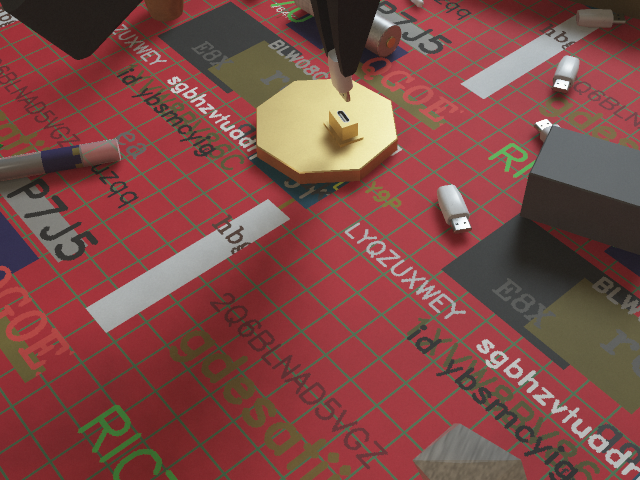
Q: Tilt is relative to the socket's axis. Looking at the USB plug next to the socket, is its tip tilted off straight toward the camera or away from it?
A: Its tip is tilted off away from the camera.
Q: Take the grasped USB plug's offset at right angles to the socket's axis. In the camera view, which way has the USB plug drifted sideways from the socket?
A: To the right
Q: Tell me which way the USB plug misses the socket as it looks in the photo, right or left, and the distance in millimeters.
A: Right, 1 millimeter
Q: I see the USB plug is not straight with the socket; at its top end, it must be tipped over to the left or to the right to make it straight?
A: It must be tipped to the right.
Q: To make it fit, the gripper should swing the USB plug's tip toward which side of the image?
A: Left
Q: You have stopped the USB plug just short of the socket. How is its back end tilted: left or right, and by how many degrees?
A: Left, 8°
